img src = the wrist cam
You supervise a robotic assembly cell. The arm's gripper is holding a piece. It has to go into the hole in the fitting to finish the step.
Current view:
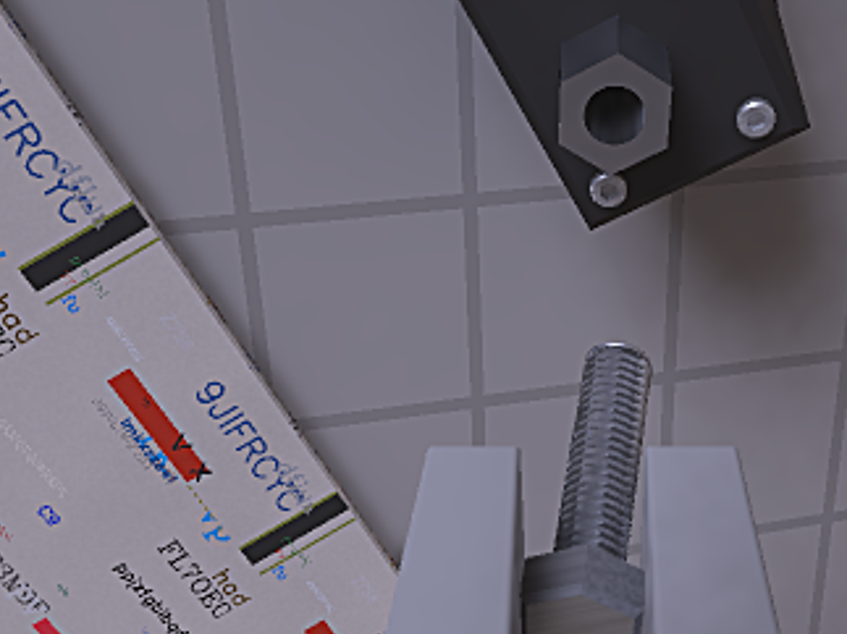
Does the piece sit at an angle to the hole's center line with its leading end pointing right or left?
Right
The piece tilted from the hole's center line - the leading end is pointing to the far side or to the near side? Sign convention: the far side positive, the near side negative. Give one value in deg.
-13.0
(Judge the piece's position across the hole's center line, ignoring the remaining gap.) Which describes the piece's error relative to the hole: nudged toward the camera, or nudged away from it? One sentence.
It's nudged toward the camera.
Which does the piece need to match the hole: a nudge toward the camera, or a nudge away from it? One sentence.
It needs a nudge away from the camera.
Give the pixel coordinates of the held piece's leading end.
(618, 363)
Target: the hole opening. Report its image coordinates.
(614, 115)
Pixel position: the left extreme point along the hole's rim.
(583, 117)
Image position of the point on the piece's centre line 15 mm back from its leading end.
(598, 501)
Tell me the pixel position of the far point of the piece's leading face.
(620, 386)
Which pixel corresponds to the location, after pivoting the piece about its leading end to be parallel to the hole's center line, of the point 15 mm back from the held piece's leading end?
(622, 471)
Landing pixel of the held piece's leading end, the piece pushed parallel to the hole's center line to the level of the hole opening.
(609, 93)
